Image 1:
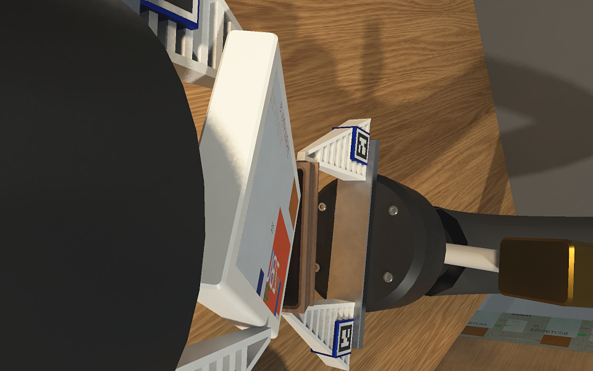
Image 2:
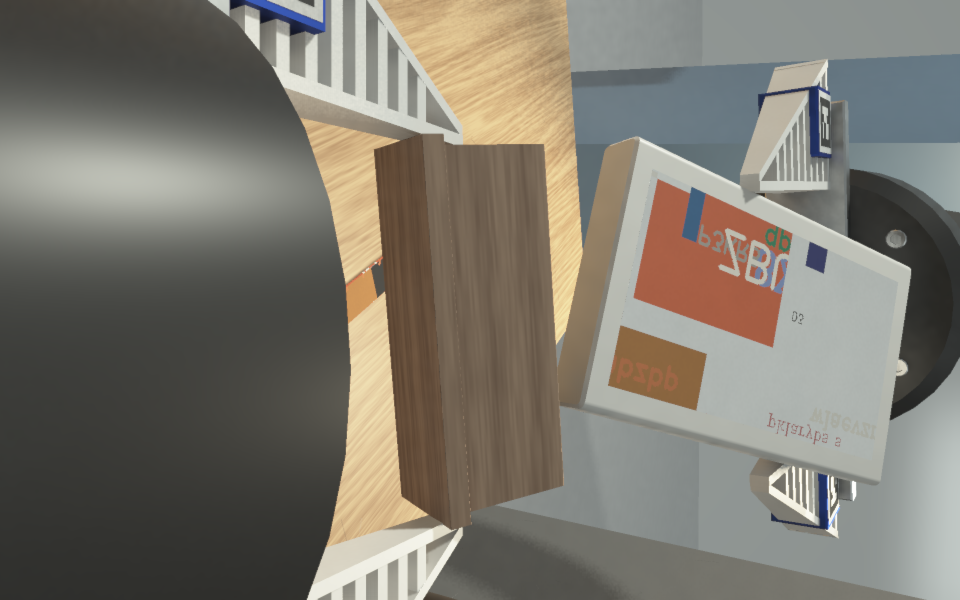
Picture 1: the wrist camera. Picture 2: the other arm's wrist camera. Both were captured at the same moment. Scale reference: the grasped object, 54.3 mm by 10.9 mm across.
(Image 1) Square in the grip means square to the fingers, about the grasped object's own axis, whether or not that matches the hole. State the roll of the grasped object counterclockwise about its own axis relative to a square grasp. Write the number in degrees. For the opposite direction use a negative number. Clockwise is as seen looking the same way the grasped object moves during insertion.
-5
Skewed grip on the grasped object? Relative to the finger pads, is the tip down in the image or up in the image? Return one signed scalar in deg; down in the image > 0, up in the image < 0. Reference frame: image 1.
22
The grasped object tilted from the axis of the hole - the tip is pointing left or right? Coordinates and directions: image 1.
left
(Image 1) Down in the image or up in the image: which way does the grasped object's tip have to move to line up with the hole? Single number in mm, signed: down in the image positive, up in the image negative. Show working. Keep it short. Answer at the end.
Tip at (275, 259), hole at (286, 236)
Gap along the axis ≈ 16.1 mm
Pushed straight in, it lands at (282, 254)
Its miss has a component of 17.9 px down in the image
Scale that way ≈ 2.53 px/mm
Offset = 17.9 / 2.53 = 7.1 mm
So: -7.1
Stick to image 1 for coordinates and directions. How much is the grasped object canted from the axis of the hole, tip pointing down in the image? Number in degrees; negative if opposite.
22
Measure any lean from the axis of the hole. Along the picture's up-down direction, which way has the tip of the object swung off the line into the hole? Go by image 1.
Downward
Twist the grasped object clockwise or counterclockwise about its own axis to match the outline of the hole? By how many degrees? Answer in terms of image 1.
counterclockwise, 4°
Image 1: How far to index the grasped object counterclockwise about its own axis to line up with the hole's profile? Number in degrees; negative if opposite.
4
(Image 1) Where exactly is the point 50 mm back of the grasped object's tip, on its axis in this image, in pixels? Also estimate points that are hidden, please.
(255, 212)
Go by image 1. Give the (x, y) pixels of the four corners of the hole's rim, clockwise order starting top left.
(274, 167), (303, 167), (297, 307), (269, 304)
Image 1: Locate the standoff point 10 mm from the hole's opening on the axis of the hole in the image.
(281, 238)
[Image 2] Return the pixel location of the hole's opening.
(529, 315)
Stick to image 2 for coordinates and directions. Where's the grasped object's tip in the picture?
(593, 269)
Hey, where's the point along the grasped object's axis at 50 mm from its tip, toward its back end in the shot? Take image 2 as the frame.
(769, 333)
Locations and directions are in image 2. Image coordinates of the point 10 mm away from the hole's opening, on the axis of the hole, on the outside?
(572, 309)
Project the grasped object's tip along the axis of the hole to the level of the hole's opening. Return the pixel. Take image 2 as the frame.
(524, 276)
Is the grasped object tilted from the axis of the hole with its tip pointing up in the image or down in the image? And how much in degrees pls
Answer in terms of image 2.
up, 22°
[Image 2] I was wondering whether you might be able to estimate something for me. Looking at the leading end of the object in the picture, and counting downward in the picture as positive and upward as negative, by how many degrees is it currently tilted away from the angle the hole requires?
-22°
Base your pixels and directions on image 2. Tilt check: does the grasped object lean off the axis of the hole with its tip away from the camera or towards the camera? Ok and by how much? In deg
away, 1°
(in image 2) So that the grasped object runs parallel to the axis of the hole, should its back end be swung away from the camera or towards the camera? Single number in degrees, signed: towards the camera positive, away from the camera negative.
-1
